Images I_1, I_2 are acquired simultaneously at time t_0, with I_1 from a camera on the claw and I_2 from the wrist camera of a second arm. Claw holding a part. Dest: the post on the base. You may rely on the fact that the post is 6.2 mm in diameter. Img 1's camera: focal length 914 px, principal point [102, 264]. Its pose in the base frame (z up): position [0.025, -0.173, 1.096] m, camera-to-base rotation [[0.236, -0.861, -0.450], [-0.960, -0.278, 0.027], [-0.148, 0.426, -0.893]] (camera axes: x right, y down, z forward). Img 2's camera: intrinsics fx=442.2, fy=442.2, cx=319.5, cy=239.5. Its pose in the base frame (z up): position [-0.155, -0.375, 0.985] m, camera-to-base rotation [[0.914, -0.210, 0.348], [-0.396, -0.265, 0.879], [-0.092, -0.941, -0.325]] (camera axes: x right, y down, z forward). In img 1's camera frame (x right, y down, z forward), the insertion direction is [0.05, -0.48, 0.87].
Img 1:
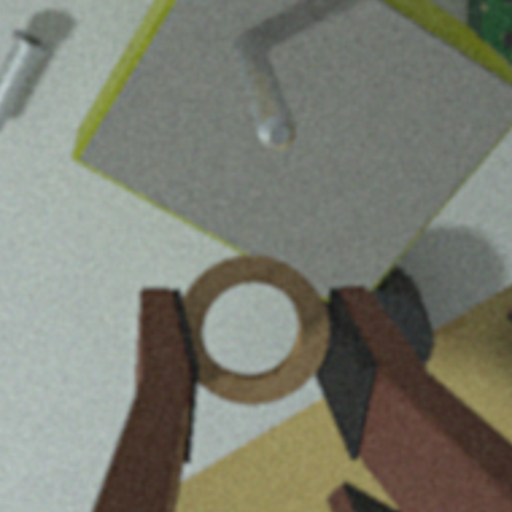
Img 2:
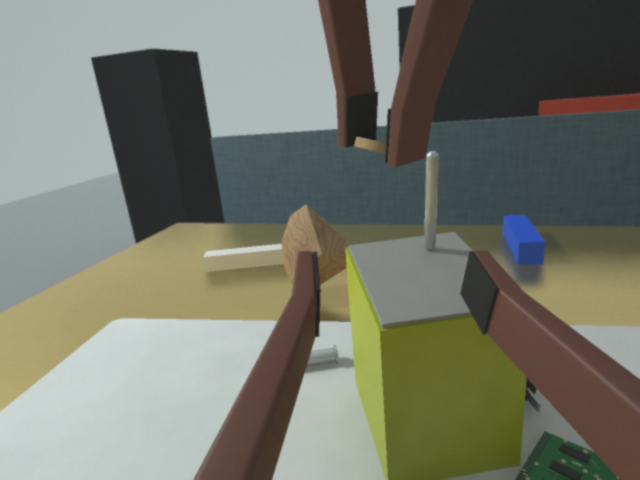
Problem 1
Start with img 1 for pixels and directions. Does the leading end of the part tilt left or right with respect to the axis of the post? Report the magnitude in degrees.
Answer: Left, 7 degrees
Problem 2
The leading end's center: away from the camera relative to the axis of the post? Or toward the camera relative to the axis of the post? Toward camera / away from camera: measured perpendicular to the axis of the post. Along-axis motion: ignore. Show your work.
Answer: Img 1: leading end at [249, 326], post at [278, 136]
Img 2: leading end at [381, 152], post at [432, 151]
Let g be the gap along the axis, d the offset away from img 1's camera, and s the offset to the right in img 1
s ≈ -12.0 mm
In img 1 it looks 29.8 mm out along the axis: 0.38 g + 0.92 d + 0.1 s = 29.8
In img 2 it looks -0.1 mm out along the axis: 0.97 g - 0.24 d - 0.1 s = -0.1
Solving: g = 6.3 mm, d = 31.1 mm
=> Away
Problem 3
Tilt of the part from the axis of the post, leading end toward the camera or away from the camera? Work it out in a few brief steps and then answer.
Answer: Leading end at [249, 326]
10 mm back along its center line: [257, 338]
If it were straight, that would be at [255, 359]
The difference has a component of 17.4 px toward the camera
At about 5.03 px/mm, that's 17.4 / 5.03 = 3.5 mm
Its rear end leans asin(3.5 / 10) = 20° that way, so its leading end points away from the camera
=> Away
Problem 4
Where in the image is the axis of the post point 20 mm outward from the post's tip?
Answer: [295, 185]
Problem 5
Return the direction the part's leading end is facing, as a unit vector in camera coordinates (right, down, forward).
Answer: [0.03, -0.13, 0.99]
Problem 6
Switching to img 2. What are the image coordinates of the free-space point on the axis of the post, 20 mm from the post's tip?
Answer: [434, 111]
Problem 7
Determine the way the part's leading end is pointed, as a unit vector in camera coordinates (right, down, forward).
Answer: [-0.23, 0.95, 0.22]
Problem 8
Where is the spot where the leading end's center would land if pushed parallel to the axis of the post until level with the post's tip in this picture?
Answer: [381, 166]
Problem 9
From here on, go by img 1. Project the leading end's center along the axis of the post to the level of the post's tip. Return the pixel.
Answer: [246, 308]
